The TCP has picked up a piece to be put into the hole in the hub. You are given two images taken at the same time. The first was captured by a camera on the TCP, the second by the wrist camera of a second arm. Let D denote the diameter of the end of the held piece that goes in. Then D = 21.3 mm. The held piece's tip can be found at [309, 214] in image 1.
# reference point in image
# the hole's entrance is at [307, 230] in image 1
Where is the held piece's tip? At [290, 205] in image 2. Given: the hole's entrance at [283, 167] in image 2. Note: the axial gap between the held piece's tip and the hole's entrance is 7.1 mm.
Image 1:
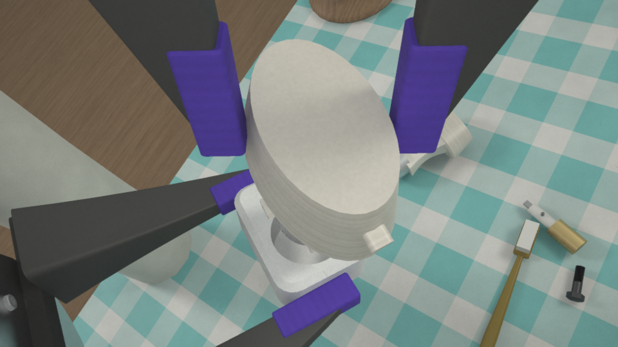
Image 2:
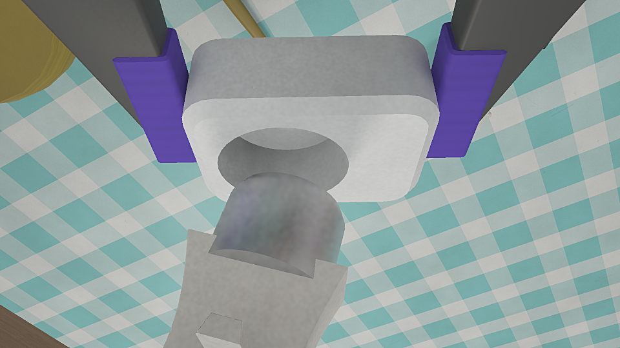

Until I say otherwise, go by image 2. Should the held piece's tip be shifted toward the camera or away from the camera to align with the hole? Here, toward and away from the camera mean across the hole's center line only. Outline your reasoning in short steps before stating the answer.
Image 2: tip at [290, 205], hole at [283, 167]
Image 1: tip at [309, 214], hole at [307, 230]
Let g be the gap along the axis, d the offset away from image 2's camera, and s the offset to the right in image 2
s ≈ 1.3 mm
In image 2 it looks 6.8 mm out along the axis: 0.84 g + 0.55 d = 6.8
In image 1 it looks 0.9 mm across the axis (right is positive): 0.93 d - 0.37 s = 0.9
Solving: g = 7.1 mm, d = 1.5 mm
Answer: toward
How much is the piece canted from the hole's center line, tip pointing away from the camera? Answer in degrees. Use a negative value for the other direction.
4
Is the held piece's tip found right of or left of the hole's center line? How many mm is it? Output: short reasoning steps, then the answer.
Tip at [290, 205], hole at [283, 167]
Gap along the axis ≈ 7.1 mm
Pushed straight in, it lands at [290, 172]
Its miss has a component of 7.1 px right
Scale that way ≈ 5.33 px/mm
Offset = 7.1 / 5.33 = 1.3 mm
Answer: right, 1.3 mm
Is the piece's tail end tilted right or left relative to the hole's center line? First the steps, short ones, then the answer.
Tip at [290, 205]
20 mm back along its center line: [254, 308]
If it were straight, that would be at [289, 315]
The difference has a component of 34.5 px left
At about 6.36 px/mm, that's 34.5 / 6.36 = 5.4 mm
Its tail end leans asin(5.4 / 20) = 16° that way, so its tip points right
Answer: left
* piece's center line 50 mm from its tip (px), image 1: [318, 155]
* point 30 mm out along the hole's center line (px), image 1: [304, 177]
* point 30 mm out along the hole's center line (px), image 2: [280, 332]
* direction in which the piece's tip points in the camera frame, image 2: [0.25, -0.77, 0.58]
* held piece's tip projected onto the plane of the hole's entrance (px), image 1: [310, 225]
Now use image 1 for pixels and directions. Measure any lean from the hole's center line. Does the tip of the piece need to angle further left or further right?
Further right
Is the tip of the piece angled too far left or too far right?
Too far left
